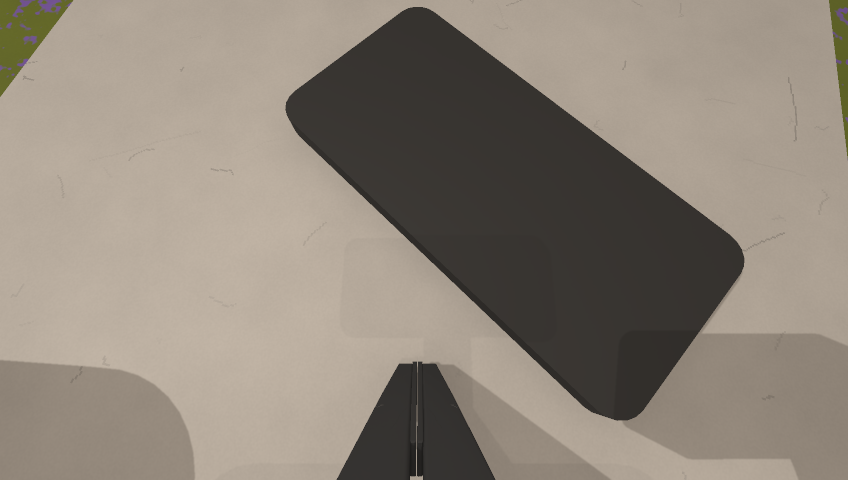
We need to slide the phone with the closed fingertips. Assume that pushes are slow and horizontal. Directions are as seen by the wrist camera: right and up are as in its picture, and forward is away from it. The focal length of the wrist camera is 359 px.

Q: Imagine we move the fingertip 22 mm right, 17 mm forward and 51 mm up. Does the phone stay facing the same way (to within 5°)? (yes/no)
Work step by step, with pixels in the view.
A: The push goes from (417, 375) to (481, 212).
In the view, it goes mostly up.
The center of mass is at (498, 181).
The push's line passes through the center of mass.
Pushing up, through the center of mass, slides it with almost no turn.
Answer: yes
